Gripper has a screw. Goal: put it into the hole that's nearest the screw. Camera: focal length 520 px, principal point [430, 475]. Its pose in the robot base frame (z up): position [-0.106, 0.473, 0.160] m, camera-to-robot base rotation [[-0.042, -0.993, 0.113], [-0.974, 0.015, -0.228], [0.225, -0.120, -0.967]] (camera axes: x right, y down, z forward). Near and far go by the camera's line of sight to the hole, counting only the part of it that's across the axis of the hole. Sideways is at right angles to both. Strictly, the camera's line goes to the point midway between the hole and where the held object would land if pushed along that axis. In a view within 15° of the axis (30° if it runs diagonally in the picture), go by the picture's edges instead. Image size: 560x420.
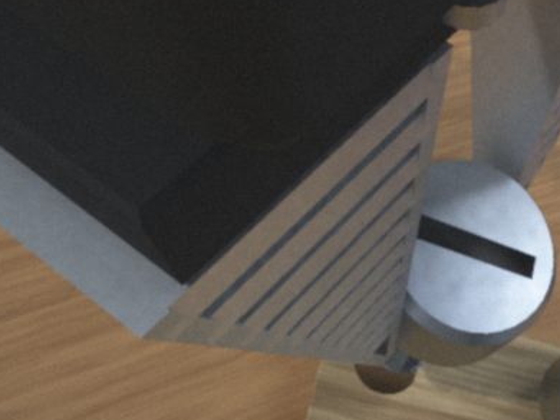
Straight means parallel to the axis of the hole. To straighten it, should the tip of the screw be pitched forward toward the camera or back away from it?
The tip should be pitched forward toward the camera.

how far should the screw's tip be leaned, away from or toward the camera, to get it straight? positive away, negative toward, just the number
-2°

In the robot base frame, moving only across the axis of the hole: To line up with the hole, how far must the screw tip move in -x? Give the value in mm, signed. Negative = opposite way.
1.4

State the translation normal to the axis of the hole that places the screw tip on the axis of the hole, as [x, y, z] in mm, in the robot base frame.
[-1.4, 1.7, 0.0]

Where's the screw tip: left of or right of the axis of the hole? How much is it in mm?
1.0 mm right

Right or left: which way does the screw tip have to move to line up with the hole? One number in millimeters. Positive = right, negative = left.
-1.0

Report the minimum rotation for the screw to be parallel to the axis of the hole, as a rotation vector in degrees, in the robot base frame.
[-3, 4, 0]

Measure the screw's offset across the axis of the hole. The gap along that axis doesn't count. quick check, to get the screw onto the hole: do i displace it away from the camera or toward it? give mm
toward the camera, 2.0 mm

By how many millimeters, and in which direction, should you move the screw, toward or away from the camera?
2.0 mm toward the camera

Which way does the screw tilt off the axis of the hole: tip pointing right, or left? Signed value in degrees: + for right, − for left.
-5

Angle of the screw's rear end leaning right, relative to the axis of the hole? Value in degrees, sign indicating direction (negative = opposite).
5

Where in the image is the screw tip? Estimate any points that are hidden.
[399, 343]

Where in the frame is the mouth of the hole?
[386, 362]

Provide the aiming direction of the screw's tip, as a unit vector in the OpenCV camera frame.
[-0.28, 0.05, 0.96]

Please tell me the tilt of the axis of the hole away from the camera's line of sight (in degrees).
21

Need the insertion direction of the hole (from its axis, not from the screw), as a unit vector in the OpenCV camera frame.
[-0.22, 0.12, 0.97]

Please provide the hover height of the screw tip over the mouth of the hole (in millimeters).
10.9

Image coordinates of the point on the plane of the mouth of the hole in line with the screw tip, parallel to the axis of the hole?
[392, 357]

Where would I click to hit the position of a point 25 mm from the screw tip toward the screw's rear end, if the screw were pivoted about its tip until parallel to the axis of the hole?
[419, 298]
